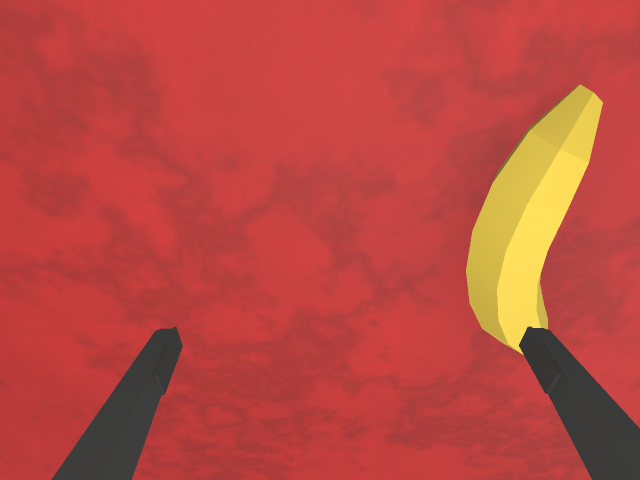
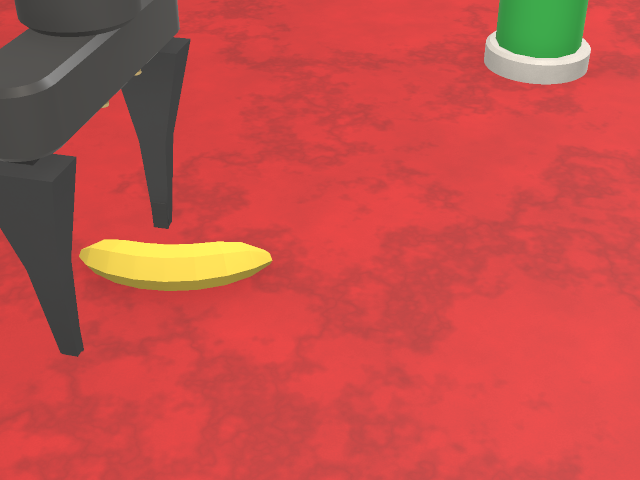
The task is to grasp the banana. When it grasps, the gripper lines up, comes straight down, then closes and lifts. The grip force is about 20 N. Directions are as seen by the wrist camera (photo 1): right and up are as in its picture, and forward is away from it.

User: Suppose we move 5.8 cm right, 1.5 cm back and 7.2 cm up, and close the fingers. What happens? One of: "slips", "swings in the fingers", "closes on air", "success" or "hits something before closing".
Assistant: closes on air

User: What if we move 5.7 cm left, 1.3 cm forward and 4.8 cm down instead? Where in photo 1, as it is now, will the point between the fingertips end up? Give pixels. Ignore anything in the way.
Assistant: (178, 468)

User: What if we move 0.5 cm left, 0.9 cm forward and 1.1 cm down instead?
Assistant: (333, 363)
